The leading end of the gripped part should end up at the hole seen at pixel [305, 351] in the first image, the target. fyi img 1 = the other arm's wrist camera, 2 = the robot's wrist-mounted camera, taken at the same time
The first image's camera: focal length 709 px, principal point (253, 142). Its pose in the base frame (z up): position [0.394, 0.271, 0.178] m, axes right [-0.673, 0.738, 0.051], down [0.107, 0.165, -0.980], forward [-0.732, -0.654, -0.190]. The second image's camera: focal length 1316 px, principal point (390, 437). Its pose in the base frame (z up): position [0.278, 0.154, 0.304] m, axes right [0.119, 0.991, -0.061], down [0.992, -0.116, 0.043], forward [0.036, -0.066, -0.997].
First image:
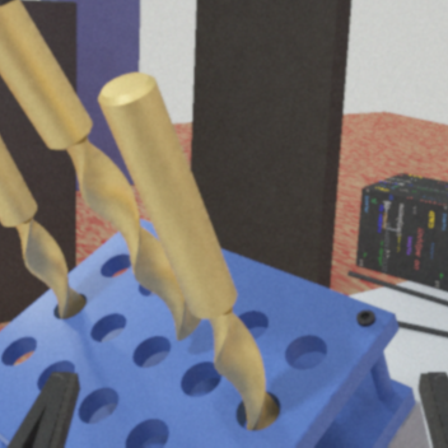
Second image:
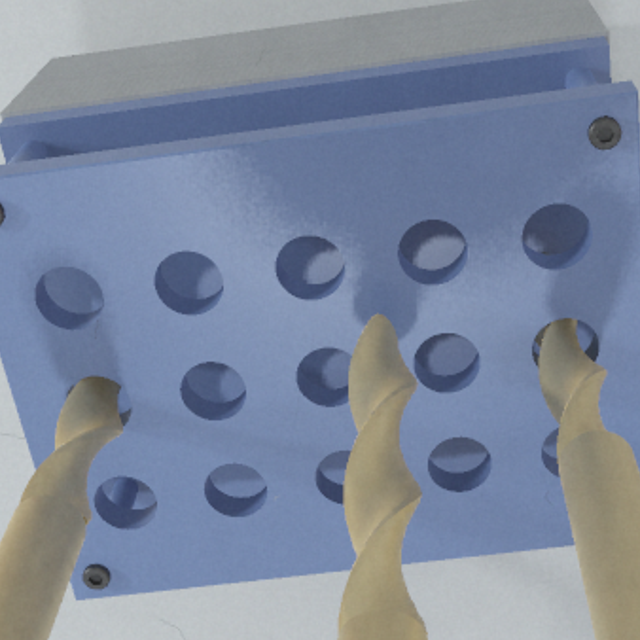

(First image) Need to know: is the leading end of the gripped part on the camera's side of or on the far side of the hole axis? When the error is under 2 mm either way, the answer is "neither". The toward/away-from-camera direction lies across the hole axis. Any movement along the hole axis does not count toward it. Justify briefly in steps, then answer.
The first image: leading end at (190, 325), hole at (305, 351)
The second image: leading end at (383, 342), hole at (557, 237)
Let g be the gap along the axis, d the offset away from the first image's camera, and s the offset to the right in the first image
s ≈ -25.9 mm
In the first image it looks 16.2 mm out along the axis: 0.68 g + 0.73 d + 0.07 s = 16.2
In the second image it looks 7.3 mm out along the axis: 0.37 g - 0.66 d - 0.65 s = 7.3
Solving: g = 6.9 mm, d = 18.3 mm
Answer: far side
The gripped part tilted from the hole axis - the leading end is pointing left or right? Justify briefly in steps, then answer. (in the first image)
Leading end at (190, 325)
50 mm back along its center line: (106, 192)
If it were straight, that would be at (124, 178)
The difference has a component of 21.2 px left
At about 4.35 px/mm, that's 21.2 / 4.35 = 4.9 mm
Its tail end leans asin(4.9 / 50) = 6° that way, so its leading end points right
Answer: right
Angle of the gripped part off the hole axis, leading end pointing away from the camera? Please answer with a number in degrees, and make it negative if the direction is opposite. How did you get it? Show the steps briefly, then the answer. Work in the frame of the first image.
Leading end at (190, 325)
50 mm back along its center line: (106, 192)
If it were straight, that would be at (124, 178)
The difference has a component of 5.5 px towards the camera
At about 2.14 px/mm, that's 5.5 / 2.14 = 2.6 mm
Its tail end leans asin(2.6 / 50) = 3° that way, so its leading end points away from the camera
Answer: 3
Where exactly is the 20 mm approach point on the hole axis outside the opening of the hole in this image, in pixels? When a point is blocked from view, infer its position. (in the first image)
(287, 296)
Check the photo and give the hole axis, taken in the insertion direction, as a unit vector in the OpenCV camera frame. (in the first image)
[0.26, 0.82, 0.50]
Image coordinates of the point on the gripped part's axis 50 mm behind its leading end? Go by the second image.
(382, 544)
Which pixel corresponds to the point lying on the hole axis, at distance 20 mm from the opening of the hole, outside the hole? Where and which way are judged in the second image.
(572, 286)
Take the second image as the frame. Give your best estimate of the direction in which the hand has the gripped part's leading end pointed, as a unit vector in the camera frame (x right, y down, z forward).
[0.00, -0.58, 0.81]
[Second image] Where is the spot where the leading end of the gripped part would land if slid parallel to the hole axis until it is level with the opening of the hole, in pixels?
(383, 324)
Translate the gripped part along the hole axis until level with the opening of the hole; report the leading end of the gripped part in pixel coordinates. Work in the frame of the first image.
(197, 342)
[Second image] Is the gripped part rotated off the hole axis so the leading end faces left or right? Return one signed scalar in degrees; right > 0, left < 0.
1
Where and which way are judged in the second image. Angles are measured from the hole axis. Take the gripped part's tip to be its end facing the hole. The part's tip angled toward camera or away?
toward
